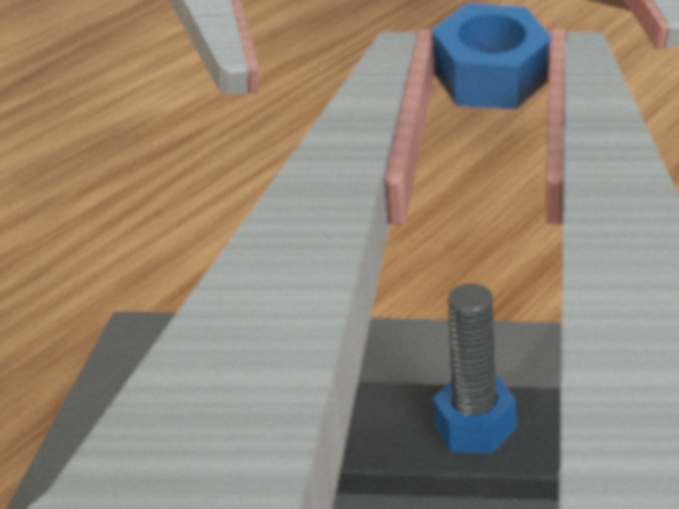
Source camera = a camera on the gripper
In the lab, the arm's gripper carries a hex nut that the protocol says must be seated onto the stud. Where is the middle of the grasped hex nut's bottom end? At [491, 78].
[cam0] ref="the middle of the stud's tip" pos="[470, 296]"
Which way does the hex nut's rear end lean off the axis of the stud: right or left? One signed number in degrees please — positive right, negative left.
2

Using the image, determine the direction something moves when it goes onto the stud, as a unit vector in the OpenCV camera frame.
[0.00, 0.90, 0.44]

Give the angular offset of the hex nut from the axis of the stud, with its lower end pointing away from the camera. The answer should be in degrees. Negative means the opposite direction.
8

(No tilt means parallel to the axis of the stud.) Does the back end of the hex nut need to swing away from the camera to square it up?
Yes

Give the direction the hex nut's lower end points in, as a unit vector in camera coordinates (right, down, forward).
[-0.05, 0.83, 0.56]

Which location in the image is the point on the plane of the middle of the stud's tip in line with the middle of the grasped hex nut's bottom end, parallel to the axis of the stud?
[503, 462]

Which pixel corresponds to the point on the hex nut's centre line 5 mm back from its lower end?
[491, 45]

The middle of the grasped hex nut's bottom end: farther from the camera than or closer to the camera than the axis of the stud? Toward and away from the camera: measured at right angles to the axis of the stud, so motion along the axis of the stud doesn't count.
Closer
